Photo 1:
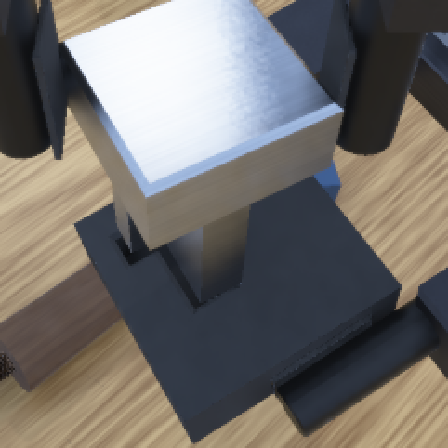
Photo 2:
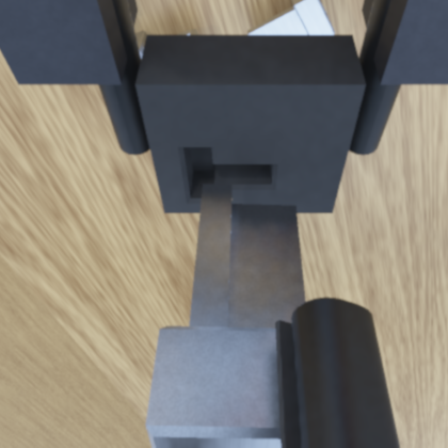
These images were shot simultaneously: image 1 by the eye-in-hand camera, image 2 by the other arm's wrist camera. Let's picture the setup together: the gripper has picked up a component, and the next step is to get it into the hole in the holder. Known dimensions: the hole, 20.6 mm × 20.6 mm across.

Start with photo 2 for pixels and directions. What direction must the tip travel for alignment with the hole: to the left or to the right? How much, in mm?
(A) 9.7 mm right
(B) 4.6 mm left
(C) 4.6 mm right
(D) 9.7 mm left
B
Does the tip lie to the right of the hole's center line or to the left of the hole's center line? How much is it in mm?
right, 4.6 mm
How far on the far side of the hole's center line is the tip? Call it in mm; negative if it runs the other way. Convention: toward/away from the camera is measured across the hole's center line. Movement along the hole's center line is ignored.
-0.2
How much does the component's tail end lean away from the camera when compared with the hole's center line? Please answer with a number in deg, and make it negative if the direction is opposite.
-7
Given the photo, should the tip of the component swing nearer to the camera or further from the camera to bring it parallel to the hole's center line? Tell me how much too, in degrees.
nearer, 7°
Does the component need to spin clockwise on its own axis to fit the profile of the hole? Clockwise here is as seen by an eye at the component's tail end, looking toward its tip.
no
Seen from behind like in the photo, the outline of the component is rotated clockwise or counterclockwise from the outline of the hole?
clockwise
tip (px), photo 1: [193, 246]
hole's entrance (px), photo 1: [185, 253]
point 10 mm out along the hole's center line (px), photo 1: [180, 229]
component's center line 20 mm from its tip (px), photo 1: [193, 184]
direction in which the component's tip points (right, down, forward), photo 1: [0.01, 0.62, 0.78]
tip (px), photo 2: [249, 215]
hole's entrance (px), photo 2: [229, 177]
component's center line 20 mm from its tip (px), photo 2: [249, 298]
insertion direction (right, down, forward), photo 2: [0.00, -0.74, 0.68]
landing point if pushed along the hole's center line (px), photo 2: [248, 177]
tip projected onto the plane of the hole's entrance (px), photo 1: [198, 271]
